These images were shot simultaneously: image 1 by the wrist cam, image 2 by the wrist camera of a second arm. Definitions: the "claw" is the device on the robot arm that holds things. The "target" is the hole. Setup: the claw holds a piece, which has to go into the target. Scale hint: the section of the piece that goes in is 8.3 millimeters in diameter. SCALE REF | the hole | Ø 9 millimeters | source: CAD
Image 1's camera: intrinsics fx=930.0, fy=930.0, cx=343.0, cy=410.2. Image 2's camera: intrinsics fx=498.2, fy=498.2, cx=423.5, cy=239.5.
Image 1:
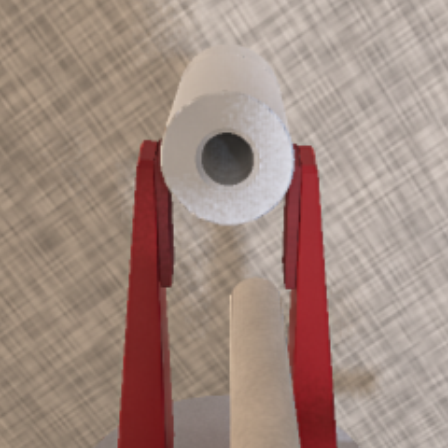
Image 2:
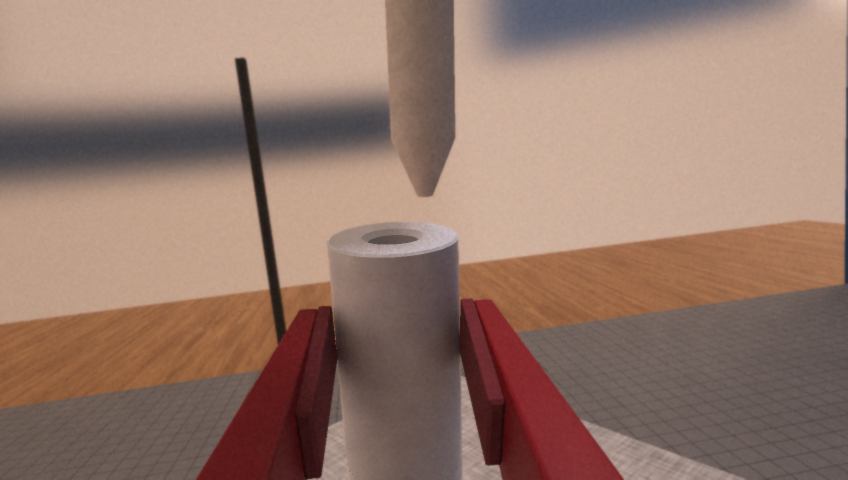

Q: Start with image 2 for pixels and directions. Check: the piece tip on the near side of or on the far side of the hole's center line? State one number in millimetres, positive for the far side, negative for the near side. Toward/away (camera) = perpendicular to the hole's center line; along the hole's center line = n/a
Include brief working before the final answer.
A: Image 2: leading end at (425, 195), hole at (392, 236)
Image 1: leading end at (254, 285), hole at (227, 160)
Let g be the gap along the axis, d the offset away from image 2's camera, and s the offset to the right in image 2
s ≈ 5.1 mm
In image 2 it looks 5.2 mm out along the axis: 0.97 g + 0.25 d - 0.01 s = 5.2
In image 1 it looks 20.2 mm out along the axis: 0.24 g - 0.97 d - 0.01 s = 20.2
Solving: g = 10.1 mm, d = -18.4 mm
Answer: -18.4
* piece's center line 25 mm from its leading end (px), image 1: (258, 345)
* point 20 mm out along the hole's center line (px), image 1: (226, 192)
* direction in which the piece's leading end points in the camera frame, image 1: [-0.11, -0.47, 0.87]
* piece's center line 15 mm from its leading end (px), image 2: (421, 77)
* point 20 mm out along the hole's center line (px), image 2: (386, 117)
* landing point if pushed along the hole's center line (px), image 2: (427, 267)
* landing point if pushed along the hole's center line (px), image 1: (253, 265)
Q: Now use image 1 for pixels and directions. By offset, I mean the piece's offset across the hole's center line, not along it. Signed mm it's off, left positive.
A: -4.3 mm
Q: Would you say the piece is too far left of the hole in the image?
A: No
